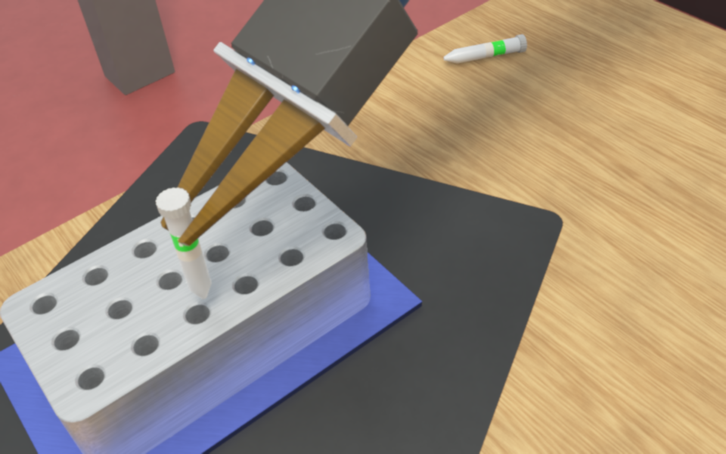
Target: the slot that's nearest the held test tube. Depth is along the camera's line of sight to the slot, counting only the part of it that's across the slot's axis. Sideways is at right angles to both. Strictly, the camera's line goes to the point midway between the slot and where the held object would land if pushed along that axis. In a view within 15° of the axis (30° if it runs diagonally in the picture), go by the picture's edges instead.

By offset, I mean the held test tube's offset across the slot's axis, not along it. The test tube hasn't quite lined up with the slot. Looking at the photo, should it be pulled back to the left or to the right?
It should be pulled back to the left.

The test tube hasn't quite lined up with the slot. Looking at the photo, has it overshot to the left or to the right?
It has overshot to the right.

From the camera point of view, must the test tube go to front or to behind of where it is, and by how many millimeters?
To front, 2.5 mm
